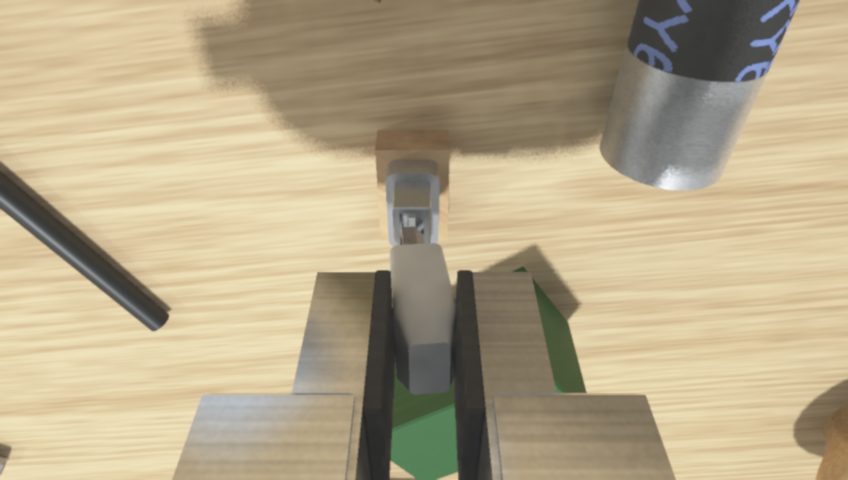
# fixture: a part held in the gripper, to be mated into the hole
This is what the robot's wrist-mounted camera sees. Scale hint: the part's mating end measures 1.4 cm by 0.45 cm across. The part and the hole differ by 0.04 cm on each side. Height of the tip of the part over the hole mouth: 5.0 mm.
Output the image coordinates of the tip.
[412, 255]
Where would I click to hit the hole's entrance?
[412, 240]
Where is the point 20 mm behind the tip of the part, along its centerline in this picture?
[421, 311]
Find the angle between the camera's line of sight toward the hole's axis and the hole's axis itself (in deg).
40
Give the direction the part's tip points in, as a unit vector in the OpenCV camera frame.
[-0.09, -0.49, 0.87]
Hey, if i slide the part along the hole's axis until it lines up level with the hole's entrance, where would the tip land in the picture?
[413, 240]
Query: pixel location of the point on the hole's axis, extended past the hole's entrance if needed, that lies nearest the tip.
[411, 255]
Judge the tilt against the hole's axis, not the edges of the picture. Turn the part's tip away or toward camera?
toward
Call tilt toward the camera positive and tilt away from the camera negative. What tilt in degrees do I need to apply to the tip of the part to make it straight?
+10°
